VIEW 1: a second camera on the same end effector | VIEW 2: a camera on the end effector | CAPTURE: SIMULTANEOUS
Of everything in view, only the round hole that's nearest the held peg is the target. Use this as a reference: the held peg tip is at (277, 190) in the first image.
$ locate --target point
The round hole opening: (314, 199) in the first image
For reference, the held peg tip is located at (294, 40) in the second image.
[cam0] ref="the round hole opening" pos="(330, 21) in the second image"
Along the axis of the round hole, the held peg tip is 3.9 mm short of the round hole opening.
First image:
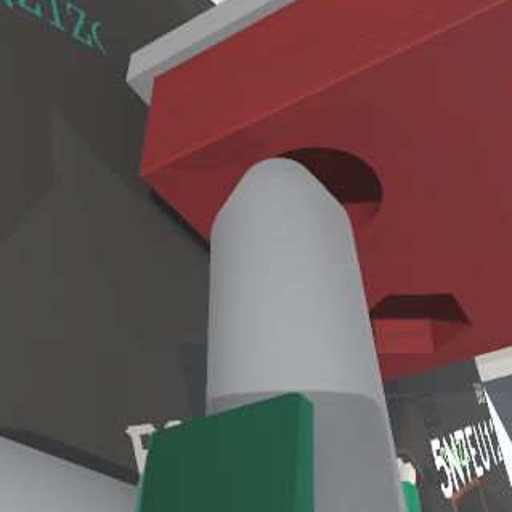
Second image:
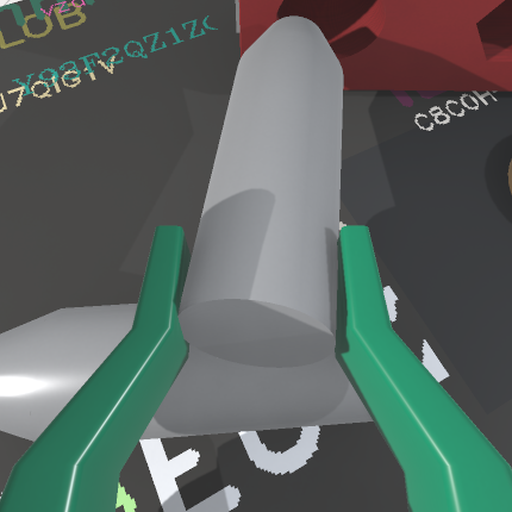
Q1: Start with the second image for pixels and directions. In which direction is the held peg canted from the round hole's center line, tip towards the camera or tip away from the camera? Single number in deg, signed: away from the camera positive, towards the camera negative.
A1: +9
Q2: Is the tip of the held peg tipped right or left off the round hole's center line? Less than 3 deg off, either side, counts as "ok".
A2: right
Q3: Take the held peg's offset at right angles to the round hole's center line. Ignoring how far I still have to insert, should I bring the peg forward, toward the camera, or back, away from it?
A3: I should bring it forward.
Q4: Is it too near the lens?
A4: No
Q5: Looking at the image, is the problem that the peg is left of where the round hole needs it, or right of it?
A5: It's left of it.
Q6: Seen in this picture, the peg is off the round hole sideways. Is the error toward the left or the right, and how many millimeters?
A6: Toward the left, 10.4 mm
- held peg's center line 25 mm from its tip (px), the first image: (283, 266)
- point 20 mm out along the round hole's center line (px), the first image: (316, 268)
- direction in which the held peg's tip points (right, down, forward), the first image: [-0.07, -0.72, 0.69]
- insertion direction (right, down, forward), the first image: [-0.01, -0.83, 0.55]
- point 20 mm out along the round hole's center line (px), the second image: (335, 74)
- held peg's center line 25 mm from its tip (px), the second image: (286, 99)
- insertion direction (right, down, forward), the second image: [0.00, -0.83, 0.56]
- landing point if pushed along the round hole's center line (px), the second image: (294, 31)
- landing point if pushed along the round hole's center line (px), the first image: (277, 178)
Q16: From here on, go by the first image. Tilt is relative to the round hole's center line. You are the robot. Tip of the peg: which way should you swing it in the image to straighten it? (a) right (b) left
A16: a
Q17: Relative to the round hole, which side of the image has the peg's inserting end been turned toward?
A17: Left
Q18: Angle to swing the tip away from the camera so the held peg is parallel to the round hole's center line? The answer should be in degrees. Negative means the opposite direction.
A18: -10
